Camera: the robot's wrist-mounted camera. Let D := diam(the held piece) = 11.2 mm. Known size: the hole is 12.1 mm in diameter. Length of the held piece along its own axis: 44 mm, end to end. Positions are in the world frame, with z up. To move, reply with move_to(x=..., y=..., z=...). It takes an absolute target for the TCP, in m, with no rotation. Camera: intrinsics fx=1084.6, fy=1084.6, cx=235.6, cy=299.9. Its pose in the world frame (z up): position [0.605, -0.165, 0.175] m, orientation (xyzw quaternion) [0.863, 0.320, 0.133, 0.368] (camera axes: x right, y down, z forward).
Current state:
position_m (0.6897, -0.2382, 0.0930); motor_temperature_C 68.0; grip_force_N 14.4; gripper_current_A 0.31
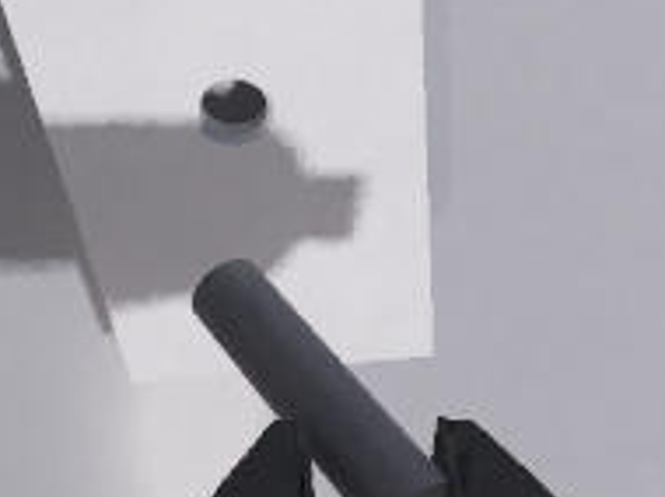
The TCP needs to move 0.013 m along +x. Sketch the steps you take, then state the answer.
Now at (0.6897, -0.2382, 0.0930)
Move by (0.0130, 0.0000, 0.0000)
x: 0.6897 + 0.0130 = 0.7027
y: -0.2382 + 0.0000 = -0.2382
z: 0.0930 + 0.0000 = 0.0930
So: move_to(x=0.7027, y=-0.2382, z=0.0930)
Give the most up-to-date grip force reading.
14.4 N
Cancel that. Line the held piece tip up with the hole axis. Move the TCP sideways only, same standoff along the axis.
move_to(x=0.6923, y=-0.2400, z=0.0930)
